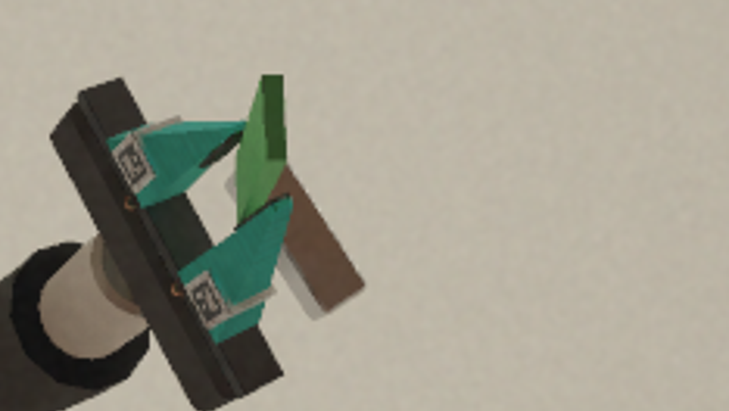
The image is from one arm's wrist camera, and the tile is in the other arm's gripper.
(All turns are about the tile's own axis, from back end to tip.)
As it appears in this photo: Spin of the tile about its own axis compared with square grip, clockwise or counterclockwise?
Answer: clockwise

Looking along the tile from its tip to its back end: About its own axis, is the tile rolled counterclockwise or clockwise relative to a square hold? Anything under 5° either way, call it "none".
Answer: clockwise
